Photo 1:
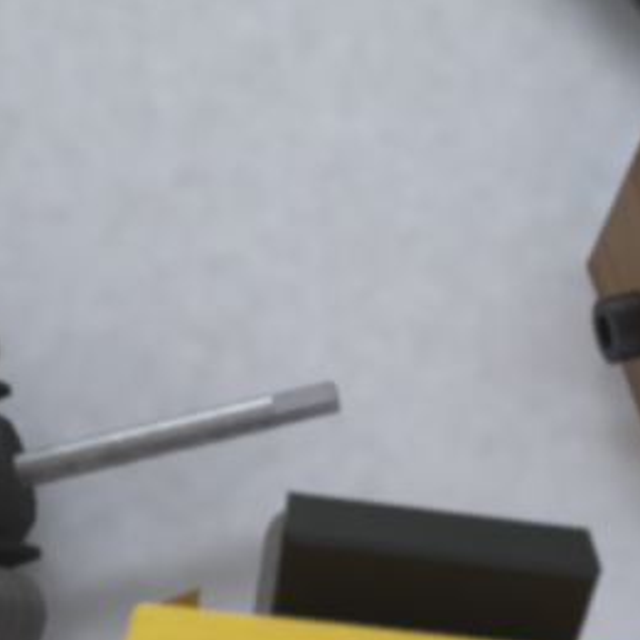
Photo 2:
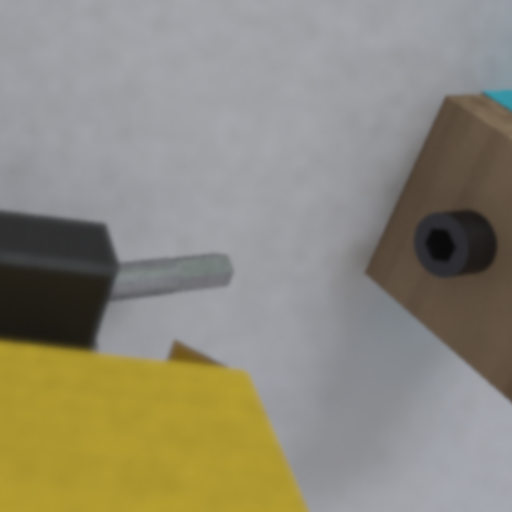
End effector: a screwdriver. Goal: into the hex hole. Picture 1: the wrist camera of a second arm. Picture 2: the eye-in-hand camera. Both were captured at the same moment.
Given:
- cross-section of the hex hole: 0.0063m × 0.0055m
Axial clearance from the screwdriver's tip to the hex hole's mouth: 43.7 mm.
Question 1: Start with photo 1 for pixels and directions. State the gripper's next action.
It's lined up and straight, so slide it straight in.

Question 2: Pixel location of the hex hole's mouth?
[604, 332]

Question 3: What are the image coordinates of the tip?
[337, 396]

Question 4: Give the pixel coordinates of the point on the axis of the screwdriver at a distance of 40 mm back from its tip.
[79, 457]

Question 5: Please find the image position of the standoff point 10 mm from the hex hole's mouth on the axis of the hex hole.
[544, 346]

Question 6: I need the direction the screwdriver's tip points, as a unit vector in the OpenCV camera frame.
[0.97, -0.24, 0.10]

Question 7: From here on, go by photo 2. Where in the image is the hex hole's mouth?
[440, 245]

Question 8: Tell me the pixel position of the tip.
[223, 269]

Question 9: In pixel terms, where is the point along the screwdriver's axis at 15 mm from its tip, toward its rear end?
[139, 279]

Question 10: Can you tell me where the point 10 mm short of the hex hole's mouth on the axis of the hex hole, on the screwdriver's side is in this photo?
[394, 250]

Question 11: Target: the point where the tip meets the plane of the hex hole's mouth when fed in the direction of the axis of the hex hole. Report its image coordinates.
[439, 243]

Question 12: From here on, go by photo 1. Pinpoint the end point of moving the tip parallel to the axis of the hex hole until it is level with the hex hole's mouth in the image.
[604, 331]

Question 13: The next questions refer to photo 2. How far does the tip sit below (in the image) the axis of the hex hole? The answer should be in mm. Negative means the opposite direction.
-0.3
